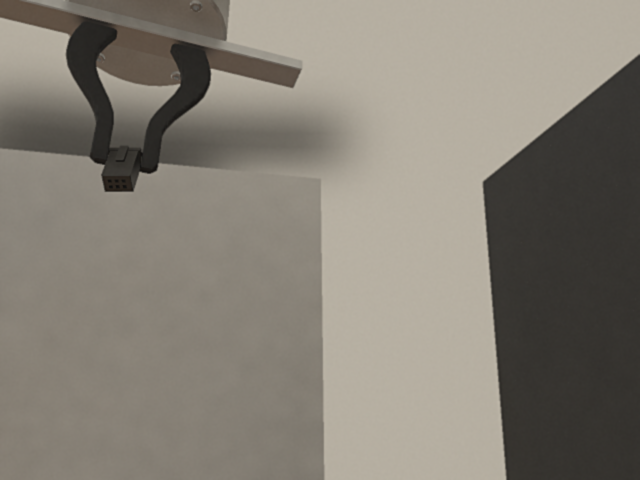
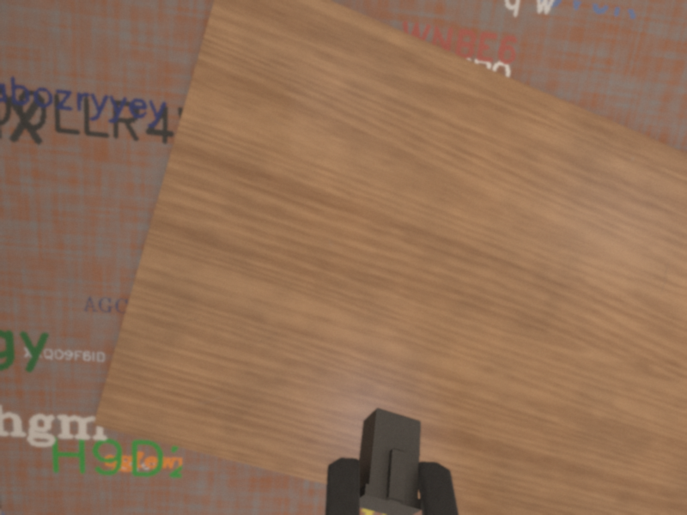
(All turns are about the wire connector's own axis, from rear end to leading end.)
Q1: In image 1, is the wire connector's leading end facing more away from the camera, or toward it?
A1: Toward

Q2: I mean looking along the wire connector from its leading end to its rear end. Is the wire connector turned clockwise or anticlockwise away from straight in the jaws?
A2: Anticlockwise

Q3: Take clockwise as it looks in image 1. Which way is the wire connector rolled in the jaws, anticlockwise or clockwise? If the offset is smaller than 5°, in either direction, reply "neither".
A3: Anticlockwise
